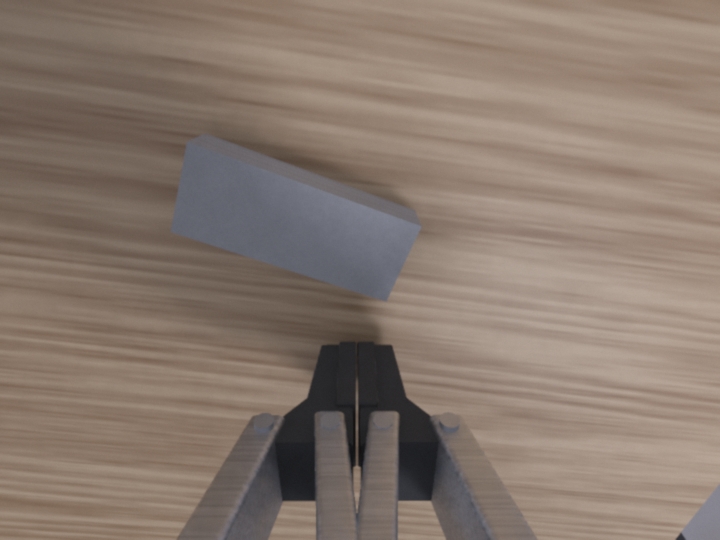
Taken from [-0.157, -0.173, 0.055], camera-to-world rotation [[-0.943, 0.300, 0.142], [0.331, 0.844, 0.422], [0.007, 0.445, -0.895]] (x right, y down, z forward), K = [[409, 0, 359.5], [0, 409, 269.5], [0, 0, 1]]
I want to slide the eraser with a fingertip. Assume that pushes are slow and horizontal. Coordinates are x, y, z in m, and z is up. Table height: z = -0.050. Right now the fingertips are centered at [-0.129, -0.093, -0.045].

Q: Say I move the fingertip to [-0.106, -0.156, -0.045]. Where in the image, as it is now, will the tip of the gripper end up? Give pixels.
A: [186, 211]

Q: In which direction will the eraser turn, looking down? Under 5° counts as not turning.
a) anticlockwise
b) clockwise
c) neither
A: b
